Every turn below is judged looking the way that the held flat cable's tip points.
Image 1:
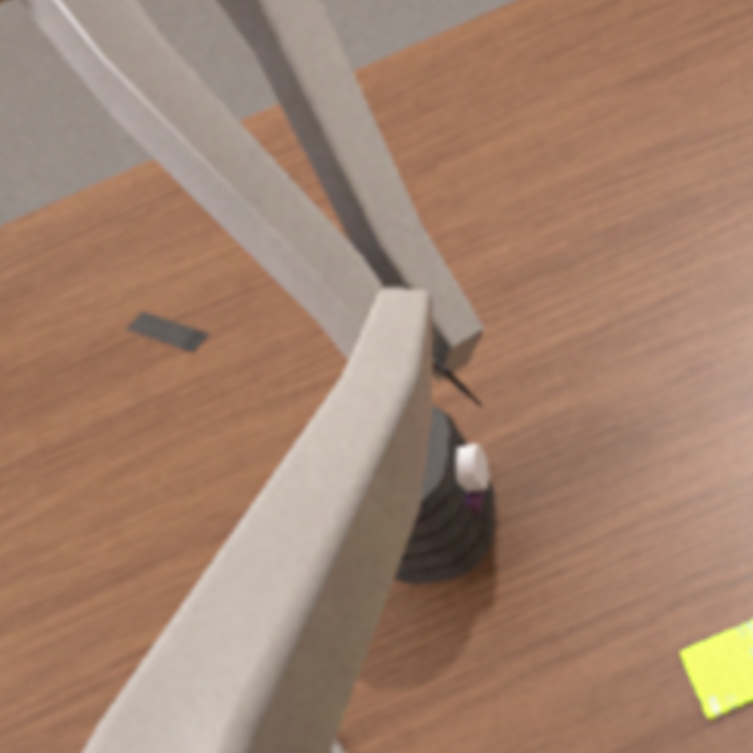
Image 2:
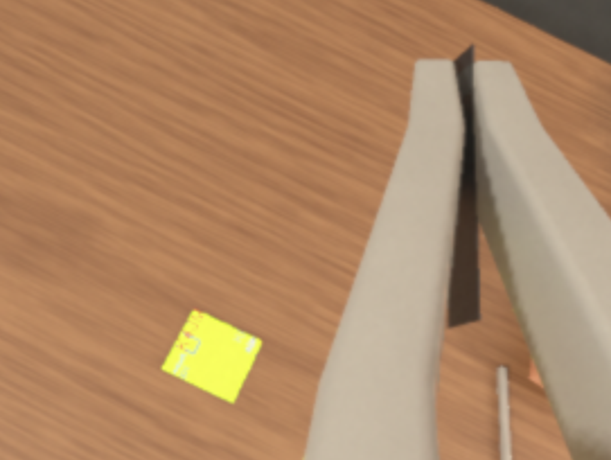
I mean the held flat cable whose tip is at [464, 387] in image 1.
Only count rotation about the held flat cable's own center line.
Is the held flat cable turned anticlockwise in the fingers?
No
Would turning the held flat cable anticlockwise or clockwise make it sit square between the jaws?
Anticlockwise
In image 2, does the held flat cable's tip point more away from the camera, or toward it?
Away
